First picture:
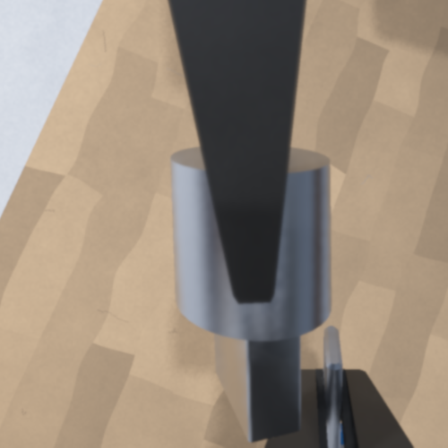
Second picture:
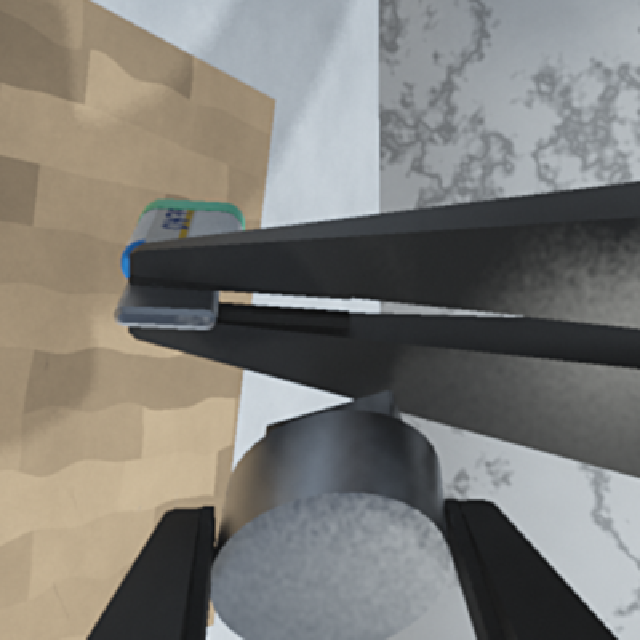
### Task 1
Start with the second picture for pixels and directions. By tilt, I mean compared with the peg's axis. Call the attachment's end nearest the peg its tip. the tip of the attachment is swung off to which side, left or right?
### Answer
right
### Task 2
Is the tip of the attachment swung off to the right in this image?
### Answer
Yes.
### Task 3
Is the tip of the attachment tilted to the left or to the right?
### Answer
The tip is tilted to the right.
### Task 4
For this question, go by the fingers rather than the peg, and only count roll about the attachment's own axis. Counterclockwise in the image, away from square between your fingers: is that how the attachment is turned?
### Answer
Yes
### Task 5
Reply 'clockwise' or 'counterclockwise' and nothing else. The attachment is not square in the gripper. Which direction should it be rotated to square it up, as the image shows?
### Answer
clockwise
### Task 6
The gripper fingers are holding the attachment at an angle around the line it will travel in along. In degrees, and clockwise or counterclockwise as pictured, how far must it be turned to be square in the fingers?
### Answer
18 degrees, clockwise
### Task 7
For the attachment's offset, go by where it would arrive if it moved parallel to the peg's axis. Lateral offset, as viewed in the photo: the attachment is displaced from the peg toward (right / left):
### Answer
Right
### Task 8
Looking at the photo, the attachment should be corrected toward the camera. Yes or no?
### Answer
Yes
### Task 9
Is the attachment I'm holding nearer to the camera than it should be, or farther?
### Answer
It's farther than it should be.
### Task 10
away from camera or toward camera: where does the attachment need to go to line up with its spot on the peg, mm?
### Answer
toward camera, 15.2 mm
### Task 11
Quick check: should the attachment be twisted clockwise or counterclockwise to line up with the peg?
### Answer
clockwise
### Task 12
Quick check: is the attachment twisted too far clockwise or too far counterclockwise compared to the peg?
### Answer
counterclockwise
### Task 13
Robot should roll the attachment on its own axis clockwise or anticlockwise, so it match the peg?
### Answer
clockwise
